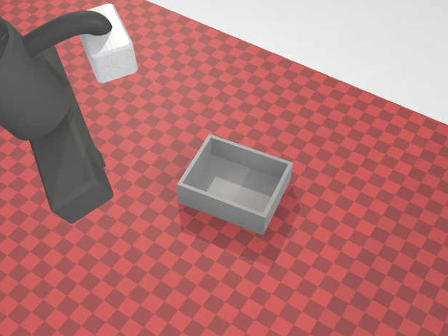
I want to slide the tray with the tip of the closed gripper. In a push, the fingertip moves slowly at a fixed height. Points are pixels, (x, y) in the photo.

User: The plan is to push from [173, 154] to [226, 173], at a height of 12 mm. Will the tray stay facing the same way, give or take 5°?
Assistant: No
